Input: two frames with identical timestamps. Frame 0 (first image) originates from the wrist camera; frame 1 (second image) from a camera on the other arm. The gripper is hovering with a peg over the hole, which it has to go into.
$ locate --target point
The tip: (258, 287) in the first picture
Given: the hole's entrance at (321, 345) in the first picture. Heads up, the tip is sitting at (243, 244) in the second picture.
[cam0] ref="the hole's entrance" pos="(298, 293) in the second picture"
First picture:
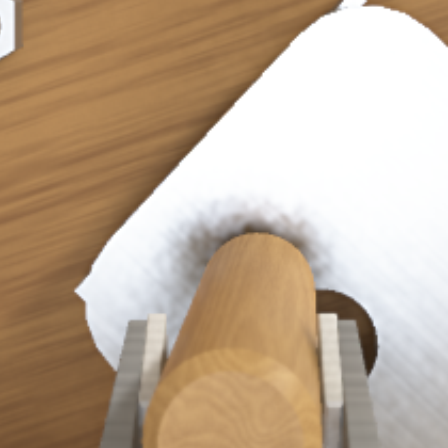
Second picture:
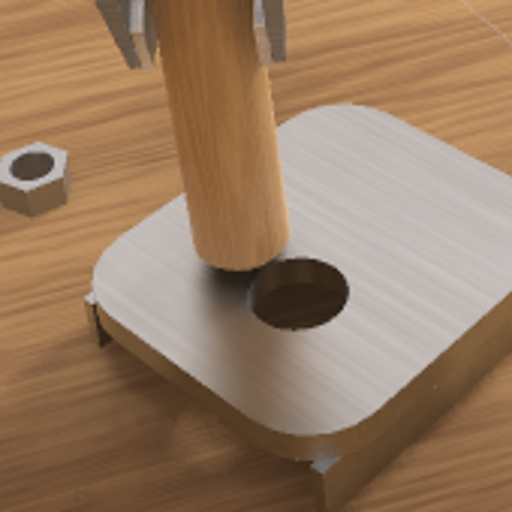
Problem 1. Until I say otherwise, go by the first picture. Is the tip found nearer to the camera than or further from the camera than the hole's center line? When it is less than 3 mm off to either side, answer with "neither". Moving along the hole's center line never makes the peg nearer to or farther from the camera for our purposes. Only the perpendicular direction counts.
Nearer
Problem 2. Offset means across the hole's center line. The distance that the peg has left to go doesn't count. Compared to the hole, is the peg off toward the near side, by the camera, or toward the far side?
Toward the near side, 12.2 mm.
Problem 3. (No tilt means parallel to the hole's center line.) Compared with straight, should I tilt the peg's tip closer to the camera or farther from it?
Closer to the camera.
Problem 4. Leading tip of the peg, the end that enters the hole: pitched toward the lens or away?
Away
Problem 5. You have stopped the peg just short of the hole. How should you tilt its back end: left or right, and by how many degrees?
Right, 1.7°
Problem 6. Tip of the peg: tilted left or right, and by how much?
Right by 1.7°
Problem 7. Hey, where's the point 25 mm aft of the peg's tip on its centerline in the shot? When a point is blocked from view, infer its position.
(252, 321)
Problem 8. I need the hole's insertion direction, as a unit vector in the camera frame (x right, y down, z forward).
[0.01, 0.00, 1.00]
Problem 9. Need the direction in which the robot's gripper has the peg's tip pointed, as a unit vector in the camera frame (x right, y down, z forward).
[0.04, 0.05, 1.00]
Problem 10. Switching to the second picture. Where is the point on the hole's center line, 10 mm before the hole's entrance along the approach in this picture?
(294, 255)
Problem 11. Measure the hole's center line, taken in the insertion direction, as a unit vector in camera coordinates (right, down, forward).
[0.09, 0.87, 0.48]
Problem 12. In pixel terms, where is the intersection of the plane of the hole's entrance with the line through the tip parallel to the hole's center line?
(244, 256)
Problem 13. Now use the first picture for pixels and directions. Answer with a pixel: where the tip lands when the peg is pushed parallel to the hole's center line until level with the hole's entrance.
(258, 283)
